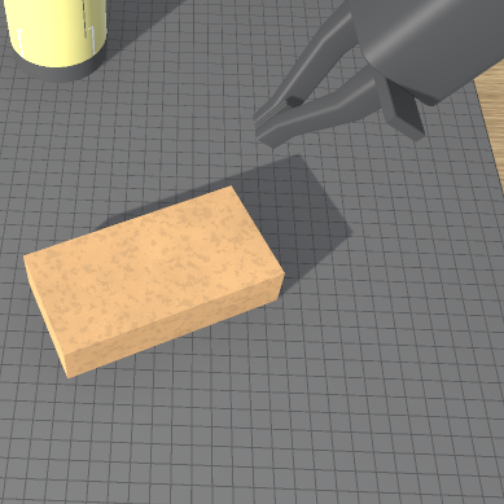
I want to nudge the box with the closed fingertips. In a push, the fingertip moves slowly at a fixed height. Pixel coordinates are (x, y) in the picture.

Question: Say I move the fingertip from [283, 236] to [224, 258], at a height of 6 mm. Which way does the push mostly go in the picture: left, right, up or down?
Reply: left

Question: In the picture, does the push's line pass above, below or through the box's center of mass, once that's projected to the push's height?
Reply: Through it

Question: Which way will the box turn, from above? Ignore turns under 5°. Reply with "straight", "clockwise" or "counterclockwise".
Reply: straight
